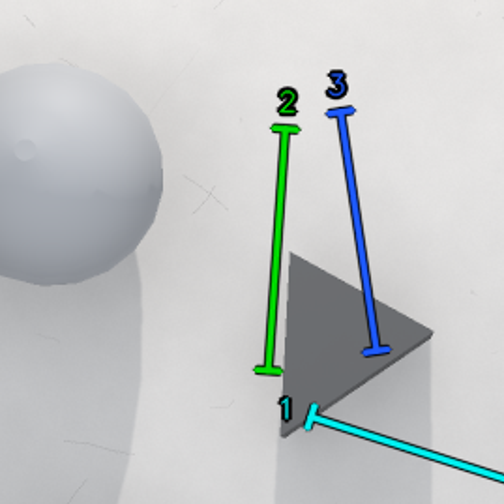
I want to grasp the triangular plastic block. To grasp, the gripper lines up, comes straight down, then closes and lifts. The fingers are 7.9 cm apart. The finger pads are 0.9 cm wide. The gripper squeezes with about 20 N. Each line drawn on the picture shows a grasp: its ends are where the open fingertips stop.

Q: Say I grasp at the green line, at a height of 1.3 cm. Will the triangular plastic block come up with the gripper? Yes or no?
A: No
